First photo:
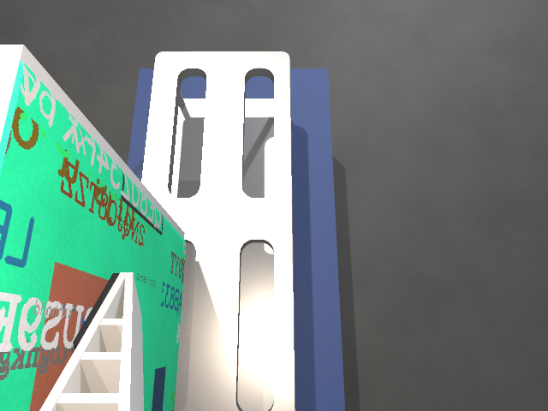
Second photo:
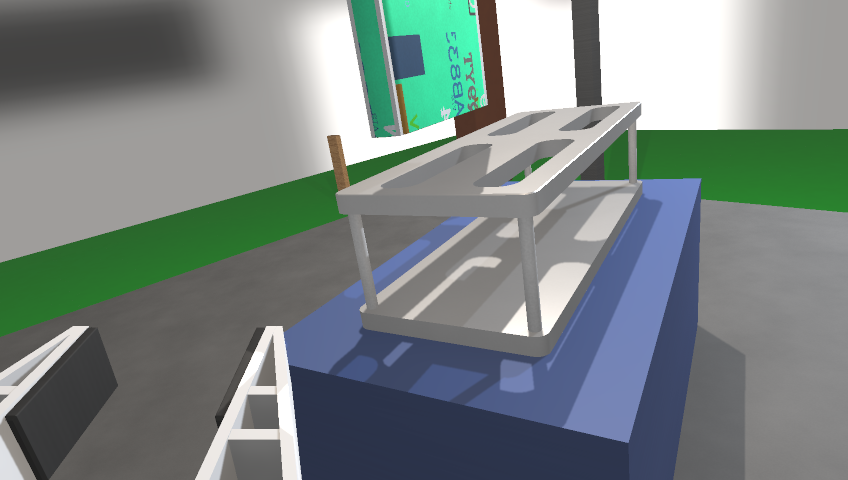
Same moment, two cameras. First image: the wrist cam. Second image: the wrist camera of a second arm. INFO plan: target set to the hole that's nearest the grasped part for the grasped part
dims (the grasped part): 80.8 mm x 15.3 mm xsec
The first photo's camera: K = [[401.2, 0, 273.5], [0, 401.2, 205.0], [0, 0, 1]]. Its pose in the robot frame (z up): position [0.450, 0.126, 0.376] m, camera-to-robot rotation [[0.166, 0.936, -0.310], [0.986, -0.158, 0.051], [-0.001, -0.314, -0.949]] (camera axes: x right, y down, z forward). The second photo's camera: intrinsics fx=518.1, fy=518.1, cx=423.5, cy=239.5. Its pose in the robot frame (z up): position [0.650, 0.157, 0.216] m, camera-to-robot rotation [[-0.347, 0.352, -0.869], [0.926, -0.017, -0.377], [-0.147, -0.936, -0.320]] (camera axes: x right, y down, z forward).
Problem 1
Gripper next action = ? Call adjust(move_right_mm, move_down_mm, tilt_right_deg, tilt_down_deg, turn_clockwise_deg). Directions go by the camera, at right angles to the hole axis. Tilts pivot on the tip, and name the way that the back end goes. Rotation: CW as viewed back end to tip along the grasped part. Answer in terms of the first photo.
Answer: adjust(0.0, -0.4, 0, 0, 0)
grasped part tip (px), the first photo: [163, 321]
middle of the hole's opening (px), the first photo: [173, 322]
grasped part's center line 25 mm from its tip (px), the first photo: [146, 318]
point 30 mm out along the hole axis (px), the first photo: [156, 319]
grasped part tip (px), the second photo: [436, 119]
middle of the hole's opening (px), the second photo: [442, 162]
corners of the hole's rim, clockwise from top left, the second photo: [373, 188], [465, 144], [497, 143], [411, 187]
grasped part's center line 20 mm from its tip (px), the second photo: [429, 71]
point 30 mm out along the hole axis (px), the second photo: [433, 93]
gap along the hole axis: 19 mm
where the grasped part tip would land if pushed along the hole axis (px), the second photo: [442, 163]
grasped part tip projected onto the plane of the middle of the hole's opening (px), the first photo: [173, 323]
